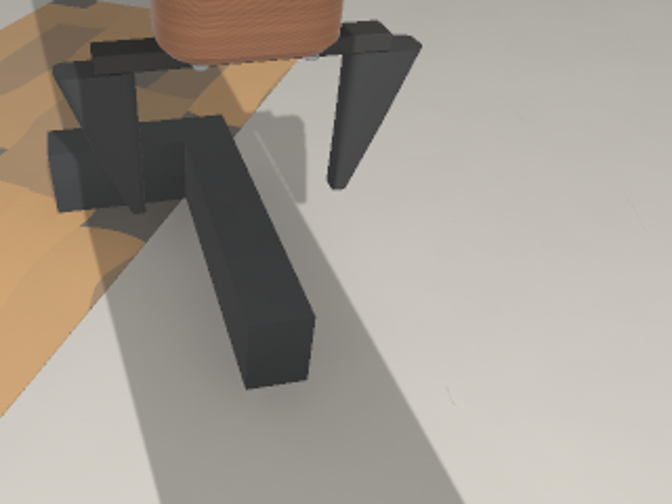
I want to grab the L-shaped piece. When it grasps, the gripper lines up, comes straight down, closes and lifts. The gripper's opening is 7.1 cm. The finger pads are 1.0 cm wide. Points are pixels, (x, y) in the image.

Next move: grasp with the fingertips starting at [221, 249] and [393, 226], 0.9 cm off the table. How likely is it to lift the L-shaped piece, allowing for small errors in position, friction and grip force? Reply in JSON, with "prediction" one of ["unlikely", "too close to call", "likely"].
{"prediction": "unlikely"}
